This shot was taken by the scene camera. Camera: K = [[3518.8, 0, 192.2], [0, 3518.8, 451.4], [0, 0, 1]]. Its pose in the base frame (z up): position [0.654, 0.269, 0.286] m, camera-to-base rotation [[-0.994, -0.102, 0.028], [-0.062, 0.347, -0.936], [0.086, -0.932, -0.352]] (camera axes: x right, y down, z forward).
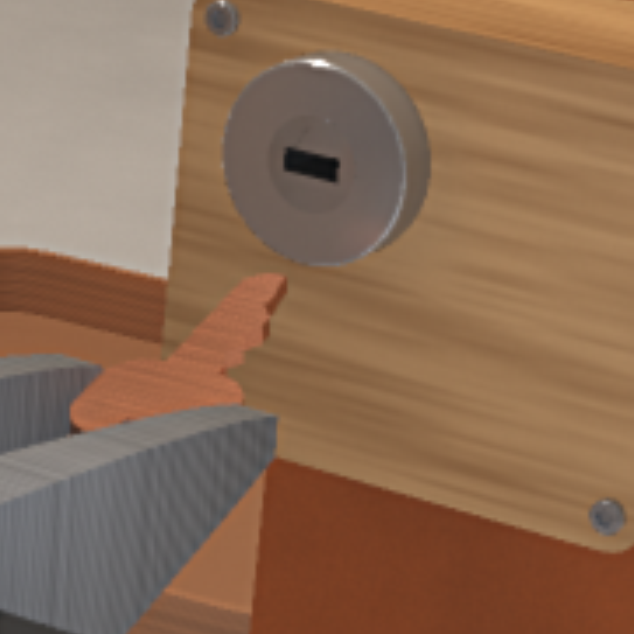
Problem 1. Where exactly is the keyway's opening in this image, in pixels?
(311, 164)
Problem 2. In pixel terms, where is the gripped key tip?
(278, 282)
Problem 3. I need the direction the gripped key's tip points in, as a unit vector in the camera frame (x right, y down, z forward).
[0.44, -0.49, 0.76]
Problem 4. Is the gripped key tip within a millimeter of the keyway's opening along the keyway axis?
no
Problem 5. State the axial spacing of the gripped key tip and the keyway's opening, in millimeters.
11
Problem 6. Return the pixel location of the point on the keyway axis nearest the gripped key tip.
(272, 180)
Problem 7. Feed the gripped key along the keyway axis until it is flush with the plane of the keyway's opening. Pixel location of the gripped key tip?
(317, 265)
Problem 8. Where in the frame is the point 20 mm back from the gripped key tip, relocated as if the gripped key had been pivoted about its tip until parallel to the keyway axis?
(204, 316)
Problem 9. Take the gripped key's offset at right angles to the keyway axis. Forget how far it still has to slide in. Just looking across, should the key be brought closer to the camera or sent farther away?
closer
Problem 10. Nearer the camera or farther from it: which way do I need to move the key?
Nearer the camera.
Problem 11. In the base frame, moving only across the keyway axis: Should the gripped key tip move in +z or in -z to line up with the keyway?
+z
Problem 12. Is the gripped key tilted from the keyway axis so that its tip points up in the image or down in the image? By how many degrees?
14 deg up
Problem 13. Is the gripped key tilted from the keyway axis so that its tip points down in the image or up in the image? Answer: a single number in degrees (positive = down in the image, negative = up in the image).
-14
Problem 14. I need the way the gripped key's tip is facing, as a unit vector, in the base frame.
[-0.36, -0.90, 0.23]
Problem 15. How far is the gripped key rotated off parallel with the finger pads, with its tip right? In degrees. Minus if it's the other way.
-5
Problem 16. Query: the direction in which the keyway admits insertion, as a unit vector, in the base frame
[-0.46, -0.89, 0.00]
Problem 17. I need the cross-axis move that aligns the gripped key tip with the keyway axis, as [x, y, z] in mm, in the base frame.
[2.3, -1.2, 14.0]
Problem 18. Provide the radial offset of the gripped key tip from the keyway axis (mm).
14
